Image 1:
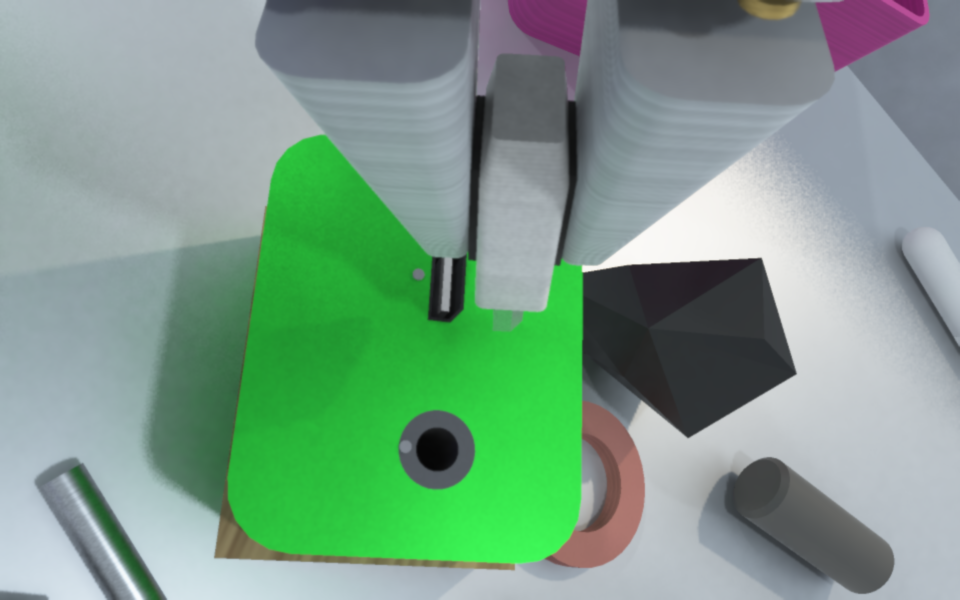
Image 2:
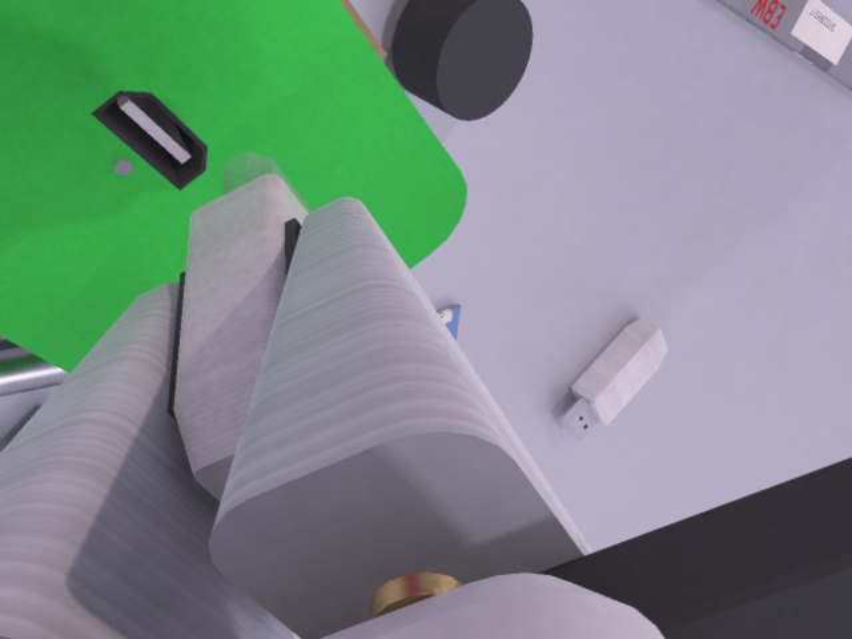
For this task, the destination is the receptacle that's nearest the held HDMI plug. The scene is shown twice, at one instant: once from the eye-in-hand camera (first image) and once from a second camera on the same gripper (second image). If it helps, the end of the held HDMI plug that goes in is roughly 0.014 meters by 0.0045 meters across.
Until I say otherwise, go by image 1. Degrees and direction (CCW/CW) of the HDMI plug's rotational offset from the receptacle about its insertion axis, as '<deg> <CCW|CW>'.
3 CW
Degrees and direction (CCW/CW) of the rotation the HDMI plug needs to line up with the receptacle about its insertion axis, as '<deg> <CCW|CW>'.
3 CCW
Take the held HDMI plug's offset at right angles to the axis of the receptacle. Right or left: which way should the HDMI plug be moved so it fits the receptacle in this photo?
left
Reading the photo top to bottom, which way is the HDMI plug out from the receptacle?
Toward the bottom
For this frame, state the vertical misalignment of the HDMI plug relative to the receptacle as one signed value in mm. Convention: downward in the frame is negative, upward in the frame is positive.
-6 mm
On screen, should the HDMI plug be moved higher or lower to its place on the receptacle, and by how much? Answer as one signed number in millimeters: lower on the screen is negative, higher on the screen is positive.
+6 mm
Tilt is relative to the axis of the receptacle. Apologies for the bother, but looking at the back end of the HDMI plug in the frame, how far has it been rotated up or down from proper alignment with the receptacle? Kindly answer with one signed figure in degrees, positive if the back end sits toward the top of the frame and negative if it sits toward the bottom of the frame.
+16°
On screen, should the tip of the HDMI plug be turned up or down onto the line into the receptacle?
up
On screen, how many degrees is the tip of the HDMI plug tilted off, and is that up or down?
16°, down
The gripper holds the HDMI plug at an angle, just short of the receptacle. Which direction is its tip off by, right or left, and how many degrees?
Right, 13 degrees
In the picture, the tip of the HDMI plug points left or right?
right
